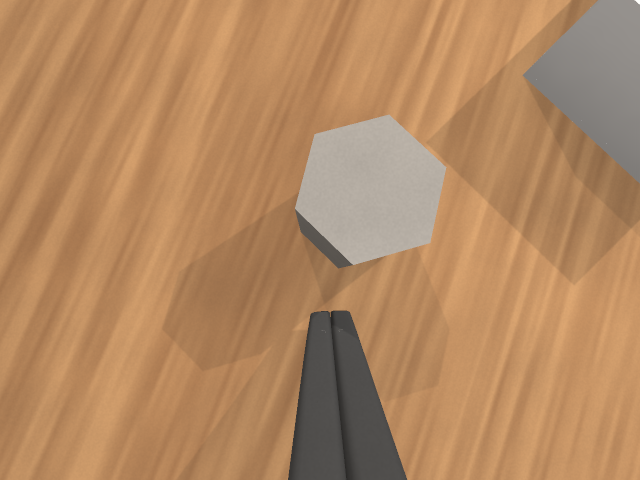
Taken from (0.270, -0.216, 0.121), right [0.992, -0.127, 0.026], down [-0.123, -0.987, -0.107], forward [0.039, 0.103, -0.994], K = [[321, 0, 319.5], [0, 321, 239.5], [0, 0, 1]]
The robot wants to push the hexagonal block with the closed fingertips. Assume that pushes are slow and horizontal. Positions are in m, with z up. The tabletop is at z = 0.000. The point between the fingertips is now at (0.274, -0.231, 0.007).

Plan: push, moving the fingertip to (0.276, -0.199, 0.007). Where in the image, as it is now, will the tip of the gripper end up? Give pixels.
(323, 226)

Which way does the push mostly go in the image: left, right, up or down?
up

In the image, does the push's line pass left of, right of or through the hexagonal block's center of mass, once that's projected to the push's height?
Left of it

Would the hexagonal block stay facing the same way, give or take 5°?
No

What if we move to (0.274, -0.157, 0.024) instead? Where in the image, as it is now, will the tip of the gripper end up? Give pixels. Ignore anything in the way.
(302, 88)
